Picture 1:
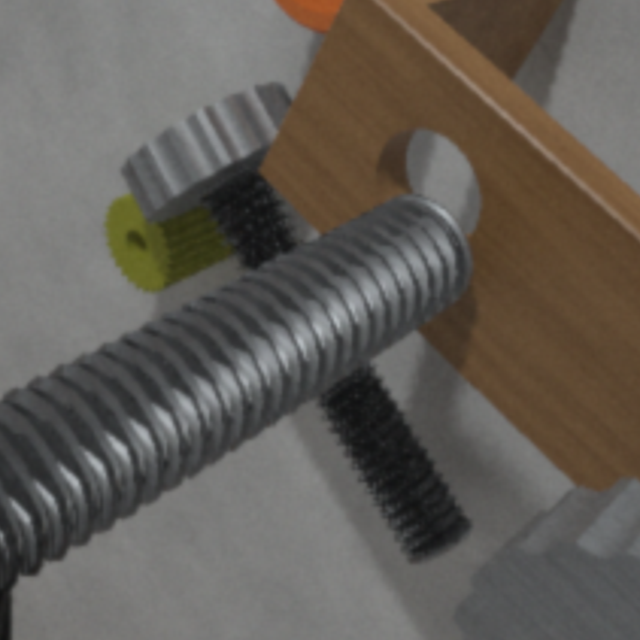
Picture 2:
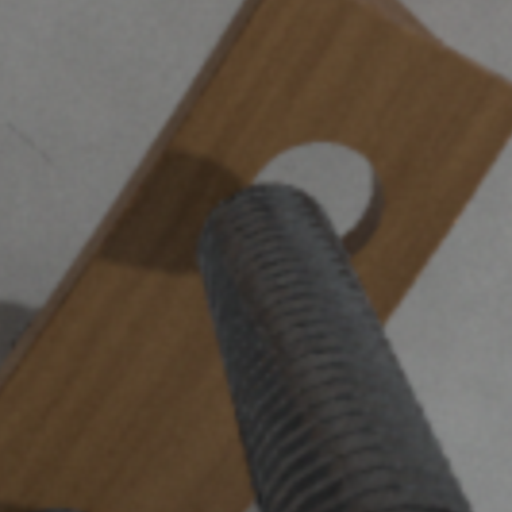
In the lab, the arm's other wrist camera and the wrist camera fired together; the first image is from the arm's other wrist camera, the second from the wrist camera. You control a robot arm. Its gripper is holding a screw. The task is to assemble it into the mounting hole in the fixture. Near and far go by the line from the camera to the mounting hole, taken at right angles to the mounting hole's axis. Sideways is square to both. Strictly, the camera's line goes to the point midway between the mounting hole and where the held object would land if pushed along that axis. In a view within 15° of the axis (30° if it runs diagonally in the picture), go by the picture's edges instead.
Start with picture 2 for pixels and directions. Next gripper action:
Shift the screw 6.8 mm right. Then guide it straight in.
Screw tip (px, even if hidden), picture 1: (424, 250)
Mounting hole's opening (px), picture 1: (426, 190)
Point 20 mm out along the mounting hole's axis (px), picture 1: (326, 242)
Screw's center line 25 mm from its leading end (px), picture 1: (294, 326)
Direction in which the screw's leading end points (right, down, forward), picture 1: [0.57, -0.22, 0.79]
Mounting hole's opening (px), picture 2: (315, 207)
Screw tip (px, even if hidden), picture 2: (264, 242)
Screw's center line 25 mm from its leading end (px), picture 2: (298, 337)
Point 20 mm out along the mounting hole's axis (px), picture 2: (347, 274)
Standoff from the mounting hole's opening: 3.9 mm
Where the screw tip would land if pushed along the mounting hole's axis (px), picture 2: (260, 229)
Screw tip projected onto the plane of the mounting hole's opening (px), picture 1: (442, 240)
